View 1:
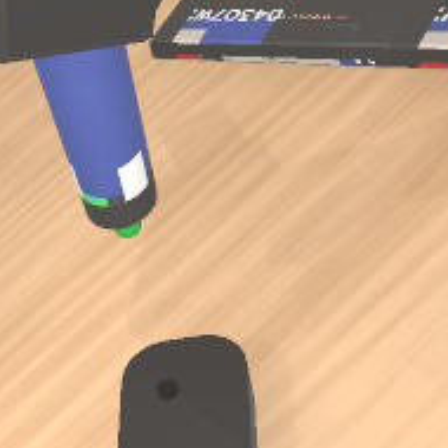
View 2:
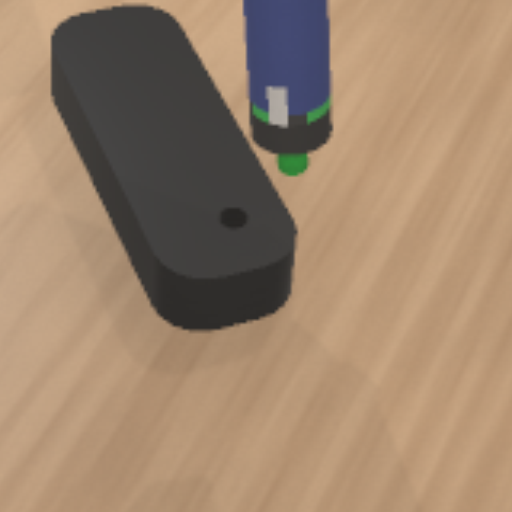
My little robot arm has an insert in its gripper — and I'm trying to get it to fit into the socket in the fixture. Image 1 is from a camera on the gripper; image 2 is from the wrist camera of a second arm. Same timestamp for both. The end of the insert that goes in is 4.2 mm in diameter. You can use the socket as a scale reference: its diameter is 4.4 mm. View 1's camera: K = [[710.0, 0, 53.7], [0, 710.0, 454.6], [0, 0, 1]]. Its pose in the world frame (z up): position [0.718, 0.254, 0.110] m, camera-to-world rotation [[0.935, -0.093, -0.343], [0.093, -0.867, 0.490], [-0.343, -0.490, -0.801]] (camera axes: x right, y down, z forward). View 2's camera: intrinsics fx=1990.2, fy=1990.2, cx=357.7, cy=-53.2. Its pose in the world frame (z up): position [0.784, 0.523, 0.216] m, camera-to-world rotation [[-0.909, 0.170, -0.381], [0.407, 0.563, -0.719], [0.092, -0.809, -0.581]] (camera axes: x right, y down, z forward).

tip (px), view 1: (128, 228)
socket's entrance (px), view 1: (167, 389)
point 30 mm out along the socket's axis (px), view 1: (120, 267)
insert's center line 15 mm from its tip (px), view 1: (108, 155)
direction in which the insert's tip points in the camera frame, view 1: [0.28, 0.40, 0.87]
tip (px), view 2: (293, 166)
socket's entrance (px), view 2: (233, 218)
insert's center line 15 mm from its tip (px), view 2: (289, 77)
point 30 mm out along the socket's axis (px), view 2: (245, 61)
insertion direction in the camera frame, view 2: [-0.09, 0.81, 0.58]
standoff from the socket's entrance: 2.30 cm
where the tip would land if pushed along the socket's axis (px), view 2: (281, 286)
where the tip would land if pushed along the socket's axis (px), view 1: (161, 321)

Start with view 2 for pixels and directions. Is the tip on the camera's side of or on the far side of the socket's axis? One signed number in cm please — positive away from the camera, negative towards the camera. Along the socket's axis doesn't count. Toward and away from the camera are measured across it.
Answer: -1.33

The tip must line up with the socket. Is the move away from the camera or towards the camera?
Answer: away

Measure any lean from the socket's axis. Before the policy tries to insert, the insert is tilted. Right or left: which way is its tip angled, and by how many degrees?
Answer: Right, 6 degrees

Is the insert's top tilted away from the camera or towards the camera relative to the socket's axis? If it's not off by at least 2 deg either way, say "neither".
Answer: away

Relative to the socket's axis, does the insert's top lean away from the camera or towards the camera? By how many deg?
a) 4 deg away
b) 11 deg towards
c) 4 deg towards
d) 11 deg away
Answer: a
